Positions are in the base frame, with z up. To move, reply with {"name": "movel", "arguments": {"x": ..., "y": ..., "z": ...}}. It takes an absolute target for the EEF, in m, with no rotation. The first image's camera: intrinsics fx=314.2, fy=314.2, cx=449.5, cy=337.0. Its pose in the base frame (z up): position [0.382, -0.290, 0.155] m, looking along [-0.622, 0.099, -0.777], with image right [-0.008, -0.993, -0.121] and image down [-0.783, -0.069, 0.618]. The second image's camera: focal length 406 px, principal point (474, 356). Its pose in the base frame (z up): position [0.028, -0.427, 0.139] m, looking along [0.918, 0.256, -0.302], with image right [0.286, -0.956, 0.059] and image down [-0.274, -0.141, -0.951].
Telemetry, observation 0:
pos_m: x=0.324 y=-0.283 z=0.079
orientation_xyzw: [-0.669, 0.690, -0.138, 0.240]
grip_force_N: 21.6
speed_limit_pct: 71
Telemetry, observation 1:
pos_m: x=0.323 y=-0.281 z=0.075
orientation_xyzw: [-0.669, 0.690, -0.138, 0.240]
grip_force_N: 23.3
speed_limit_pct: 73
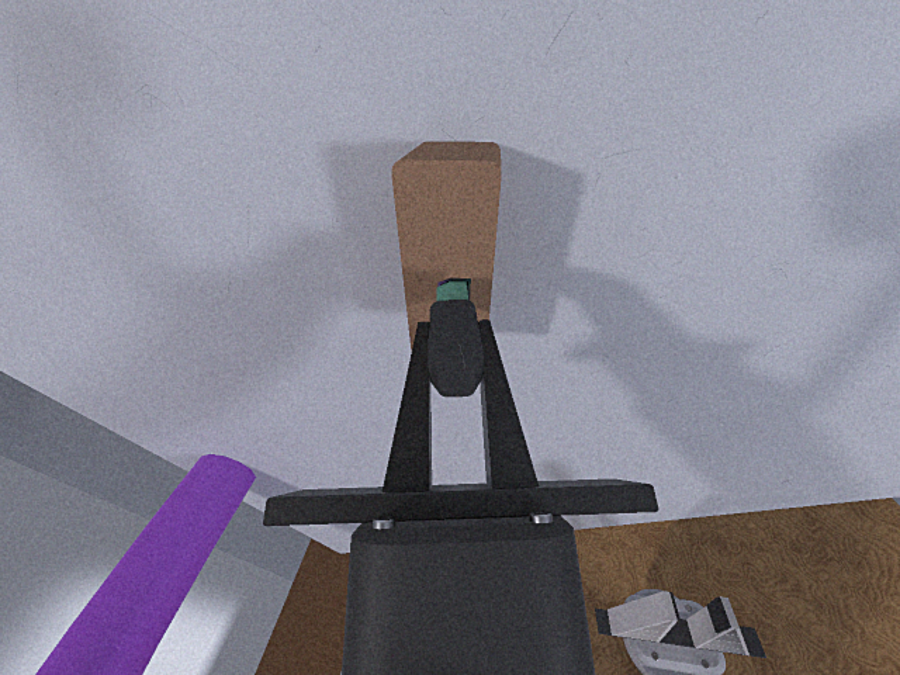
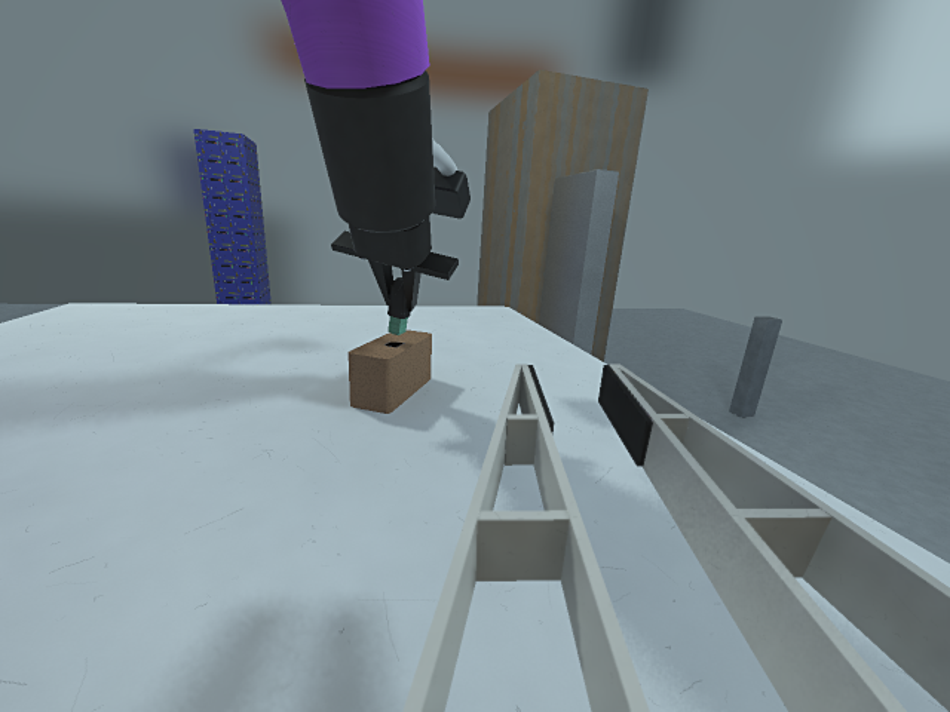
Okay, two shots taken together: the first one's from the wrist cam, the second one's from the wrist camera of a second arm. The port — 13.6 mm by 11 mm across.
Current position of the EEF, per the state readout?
x=0.323 y=-0.281 z=0.075
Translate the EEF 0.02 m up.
{"name": "movel", "arguments": {"x": 0.323, "y": -0.281, "z": 0.095}}
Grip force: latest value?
23.3 N
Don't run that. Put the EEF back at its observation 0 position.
{"name": "movel", "arguments": {"x": 0.324, "y": -0.283, "z": 0.079}}
